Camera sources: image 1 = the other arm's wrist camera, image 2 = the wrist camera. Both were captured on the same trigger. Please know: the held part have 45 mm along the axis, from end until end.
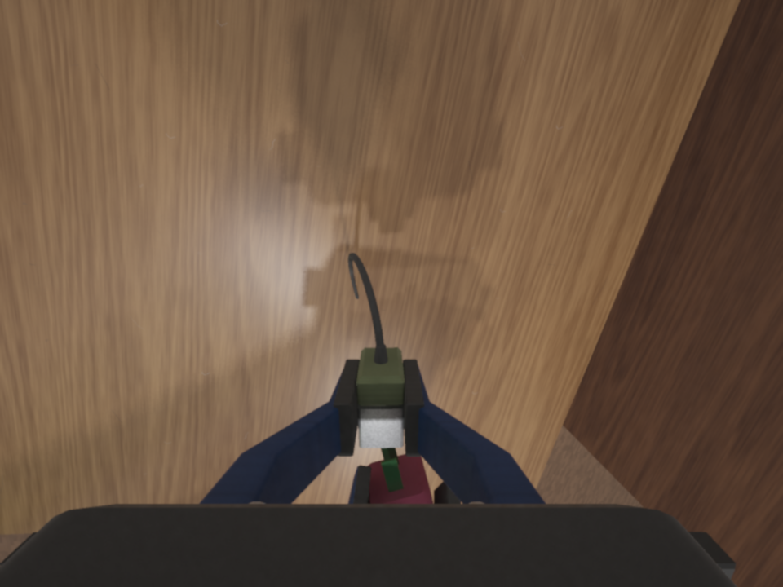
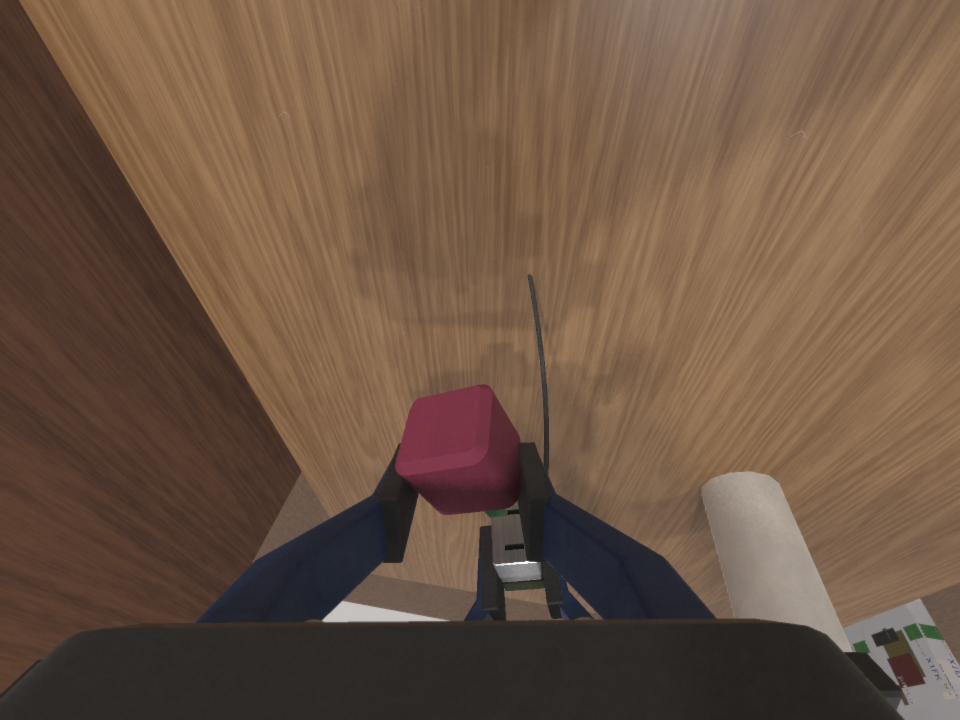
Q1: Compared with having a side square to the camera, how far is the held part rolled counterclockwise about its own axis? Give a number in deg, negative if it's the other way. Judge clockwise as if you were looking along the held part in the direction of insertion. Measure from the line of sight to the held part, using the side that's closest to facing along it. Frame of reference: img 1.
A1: 5

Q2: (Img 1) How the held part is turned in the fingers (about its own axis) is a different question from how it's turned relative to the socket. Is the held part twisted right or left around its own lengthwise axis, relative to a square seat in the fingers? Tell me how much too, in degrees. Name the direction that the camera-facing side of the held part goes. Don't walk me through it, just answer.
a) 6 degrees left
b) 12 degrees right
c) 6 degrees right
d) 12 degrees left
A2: c

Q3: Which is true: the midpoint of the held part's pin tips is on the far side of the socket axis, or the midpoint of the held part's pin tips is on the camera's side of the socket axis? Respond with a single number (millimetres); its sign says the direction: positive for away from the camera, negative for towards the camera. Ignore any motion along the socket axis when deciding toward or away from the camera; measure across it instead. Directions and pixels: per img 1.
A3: 4.3

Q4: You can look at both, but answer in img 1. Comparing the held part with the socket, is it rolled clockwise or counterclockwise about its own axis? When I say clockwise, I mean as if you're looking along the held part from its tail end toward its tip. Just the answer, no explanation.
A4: clockwise

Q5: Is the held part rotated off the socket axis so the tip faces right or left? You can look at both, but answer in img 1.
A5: left
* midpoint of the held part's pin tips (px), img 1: (386, 448)
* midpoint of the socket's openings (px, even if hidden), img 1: (381, 425)
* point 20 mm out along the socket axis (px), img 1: (382, 465)
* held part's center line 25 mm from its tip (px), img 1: (398, 492)
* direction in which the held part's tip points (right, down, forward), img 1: [-0.20, -0.93, -0.30]
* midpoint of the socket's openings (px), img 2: (513, 528)
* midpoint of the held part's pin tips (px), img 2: (499, 497)
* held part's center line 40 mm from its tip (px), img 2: (448, 432)
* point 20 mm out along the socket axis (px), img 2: (504, 502)
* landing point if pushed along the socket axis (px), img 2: (506, 517)
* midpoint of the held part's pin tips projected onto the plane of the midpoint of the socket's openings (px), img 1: (386, 417)

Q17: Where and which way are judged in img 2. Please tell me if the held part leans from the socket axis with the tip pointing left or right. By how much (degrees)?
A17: right, 11 degrees
